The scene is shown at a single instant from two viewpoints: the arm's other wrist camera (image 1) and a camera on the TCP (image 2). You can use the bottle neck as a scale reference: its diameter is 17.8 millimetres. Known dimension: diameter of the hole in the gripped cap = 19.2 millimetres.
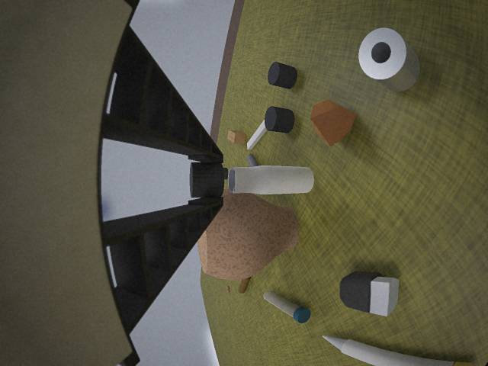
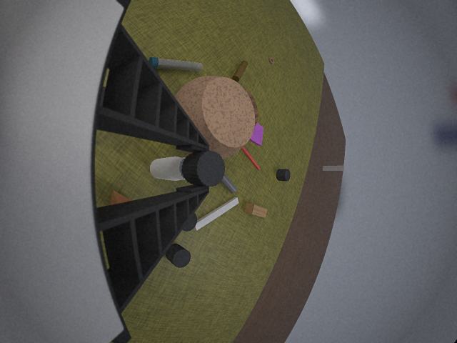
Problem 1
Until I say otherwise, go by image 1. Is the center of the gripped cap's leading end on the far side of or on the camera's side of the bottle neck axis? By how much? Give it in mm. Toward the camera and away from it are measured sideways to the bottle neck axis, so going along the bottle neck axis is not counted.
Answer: 0 mm
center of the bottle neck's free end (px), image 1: [231, 180]
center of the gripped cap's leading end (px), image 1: [219, 179]
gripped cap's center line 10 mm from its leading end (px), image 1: [205, 179]
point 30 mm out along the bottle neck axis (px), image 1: [186, 180]
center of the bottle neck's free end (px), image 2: [189, 168]
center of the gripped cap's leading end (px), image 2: [195, 168]
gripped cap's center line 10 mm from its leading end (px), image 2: [203, 168]
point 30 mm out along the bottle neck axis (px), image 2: [214, 168]
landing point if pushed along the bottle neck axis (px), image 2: [189, 168]
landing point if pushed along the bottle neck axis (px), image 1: [231, 179]
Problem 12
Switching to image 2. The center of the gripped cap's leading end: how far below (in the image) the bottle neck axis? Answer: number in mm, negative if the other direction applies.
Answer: 0
